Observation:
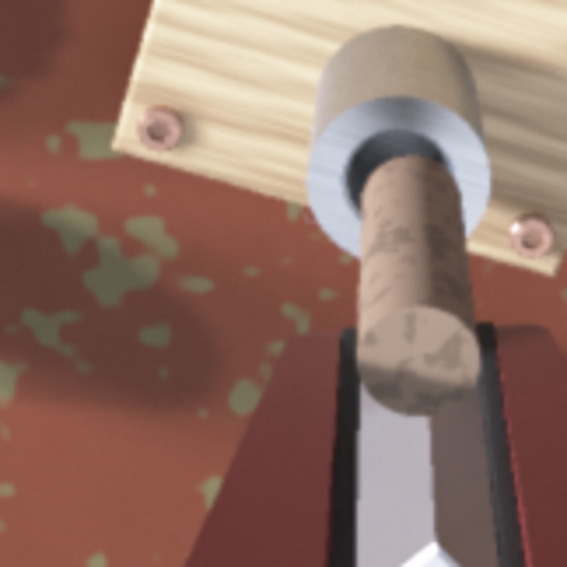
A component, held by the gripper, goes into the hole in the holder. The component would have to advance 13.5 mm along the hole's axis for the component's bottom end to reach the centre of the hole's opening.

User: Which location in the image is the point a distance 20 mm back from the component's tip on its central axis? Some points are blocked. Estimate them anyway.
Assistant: [415, 290]
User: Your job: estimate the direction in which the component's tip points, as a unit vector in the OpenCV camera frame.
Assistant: [-0.01, -0.27, 0.96]
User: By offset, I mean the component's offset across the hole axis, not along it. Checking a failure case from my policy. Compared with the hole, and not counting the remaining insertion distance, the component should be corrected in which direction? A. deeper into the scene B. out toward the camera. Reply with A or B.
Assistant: A
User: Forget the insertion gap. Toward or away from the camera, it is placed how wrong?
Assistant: Too much toward the camera
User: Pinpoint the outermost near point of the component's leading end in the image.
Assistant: [410, 156]
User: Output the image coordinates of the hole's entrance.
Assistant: [398, 181]
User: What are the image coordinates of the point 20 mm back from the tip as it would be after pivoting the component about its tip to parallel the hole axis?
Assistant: [415, 290]
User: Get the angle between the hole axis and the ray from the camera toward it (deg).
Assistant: 24°
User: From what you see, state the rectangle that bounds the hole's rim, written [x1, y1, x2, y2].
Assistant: [346, 133, 450, 229]
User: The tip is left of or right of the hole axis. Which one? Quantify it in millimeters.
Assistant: right, 1.4 mm
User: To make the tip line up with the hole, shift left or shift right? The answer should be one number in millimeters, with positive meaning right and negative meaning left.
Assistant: -1.4
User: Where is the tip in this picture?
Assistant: [412, 202]
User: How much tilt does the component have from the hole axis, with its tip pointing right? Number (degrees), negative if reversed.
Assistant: 0
